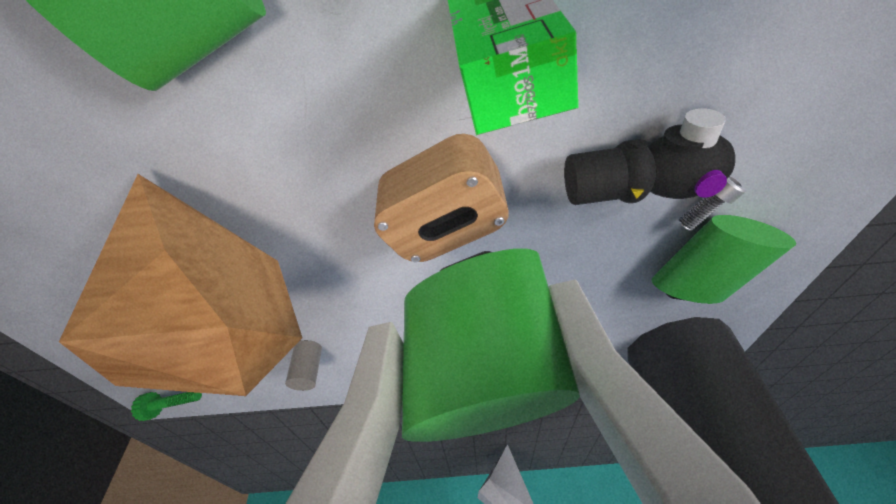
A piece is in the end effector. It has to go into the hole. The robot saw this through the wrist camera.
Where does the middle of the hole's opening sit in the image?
(447, 224)
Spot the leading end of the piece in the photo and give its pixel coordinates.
(466, 264)
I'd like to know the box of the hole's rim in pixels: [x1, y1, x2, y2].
[420, 208, 474, 239]
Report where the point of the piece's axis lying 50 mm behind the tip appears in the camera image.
(484, 409)
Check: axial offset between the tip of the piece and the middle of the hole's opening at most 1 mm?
no
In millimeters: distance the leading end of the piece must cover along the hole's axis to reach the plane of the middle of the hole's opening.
24 mm
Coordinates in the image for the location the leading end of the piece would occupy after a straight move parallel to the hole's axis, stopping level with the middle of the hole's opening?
(461, 218)
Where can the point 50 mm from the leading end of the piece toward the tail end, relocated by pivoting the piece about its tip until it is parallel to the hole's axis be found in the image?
(482, 409)
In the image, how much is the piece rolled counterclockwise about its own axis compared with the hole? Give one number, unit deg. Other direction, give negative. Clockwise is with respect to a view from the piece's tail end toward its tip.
-1
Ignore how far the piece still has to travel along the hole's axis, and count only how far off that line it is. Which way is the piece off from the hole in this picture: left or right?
right
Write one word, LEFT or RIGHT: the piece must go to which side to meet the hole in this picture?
LEFT
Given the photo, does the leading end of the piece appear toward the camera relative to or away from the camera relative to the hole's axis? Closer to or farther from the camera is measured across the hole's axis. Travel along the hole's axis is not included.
toward
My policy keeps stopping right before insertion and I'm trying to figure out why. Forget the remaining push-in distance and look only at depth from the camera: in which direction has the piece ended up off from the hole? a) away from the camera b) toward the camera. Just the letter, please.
b
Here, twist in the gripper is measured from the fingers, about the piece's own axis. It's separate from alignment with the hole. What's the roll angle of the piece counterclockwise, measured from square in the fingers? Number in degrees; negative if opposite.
12
